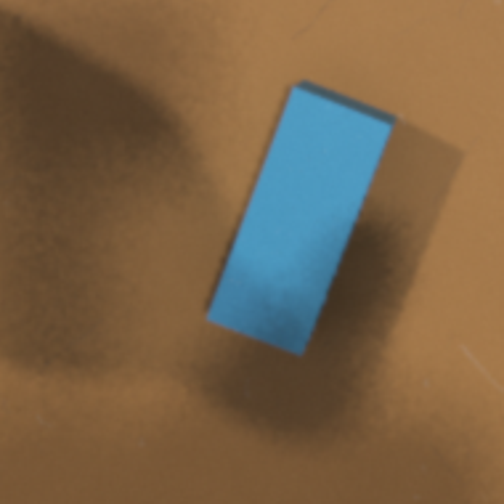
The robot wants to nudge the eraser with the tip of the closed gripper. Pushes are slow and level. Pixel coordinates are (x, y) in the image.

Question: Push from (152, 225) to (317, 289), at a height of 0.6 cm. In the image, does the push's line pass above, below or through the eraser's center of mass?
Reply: Below it

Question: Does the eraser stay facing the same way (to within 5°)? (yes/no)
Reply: no
